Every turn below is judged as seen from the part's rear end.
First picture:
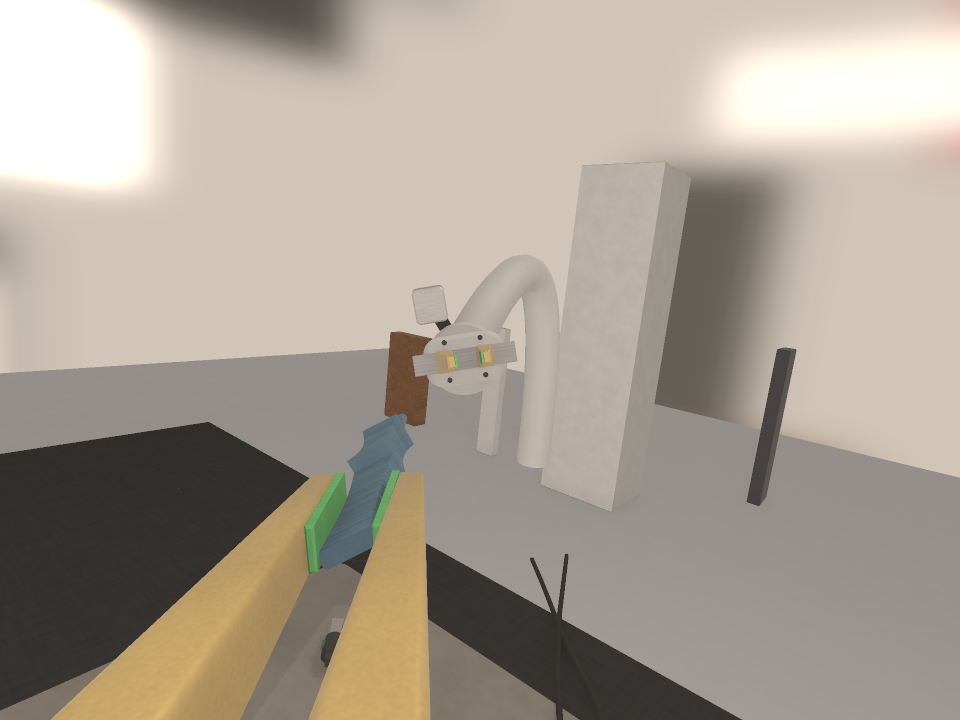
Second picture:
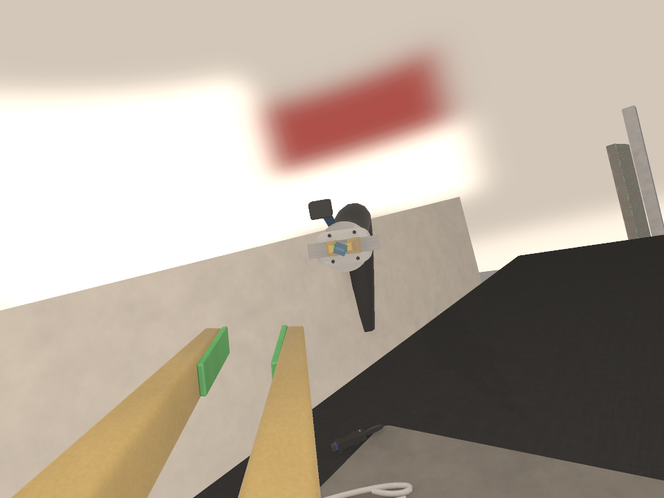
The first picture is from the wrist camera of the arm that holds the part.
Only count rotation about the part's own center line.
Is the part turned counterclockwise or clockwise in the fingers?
counterclockwise
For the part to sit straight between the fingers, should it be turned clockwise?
yes
